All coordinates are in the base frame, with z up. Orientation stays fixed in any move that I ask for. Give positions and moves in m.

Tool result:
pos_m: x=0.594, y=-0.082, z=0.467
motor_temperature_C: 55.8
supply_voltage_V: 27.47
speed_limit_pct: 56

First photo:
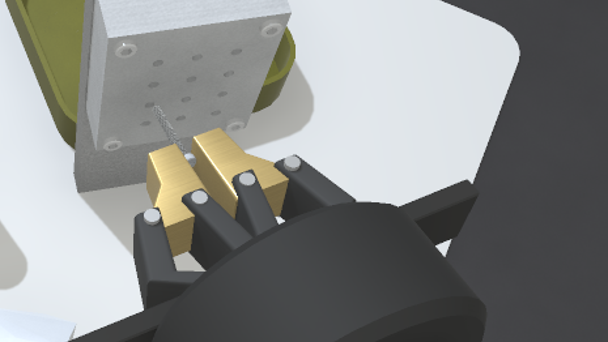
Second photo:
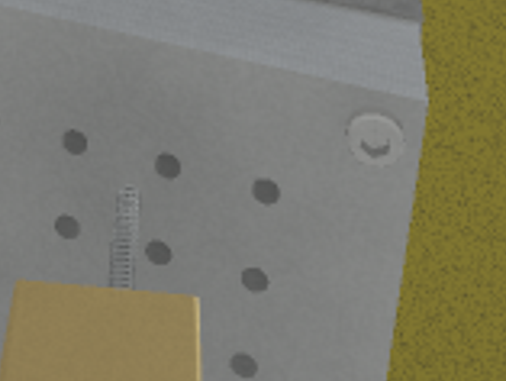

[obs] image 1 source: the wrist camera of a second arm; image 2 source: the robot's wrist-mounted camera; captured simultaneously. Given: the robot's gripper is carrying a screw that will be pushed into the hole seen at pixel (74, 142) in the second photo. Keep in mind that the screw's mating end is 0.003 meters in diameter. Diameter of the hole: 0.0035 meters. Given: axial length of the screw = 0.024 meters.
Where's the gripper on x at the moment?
0.594 m
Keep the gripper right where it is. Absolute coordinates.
x=0.594, y=-0.082, z=0.467
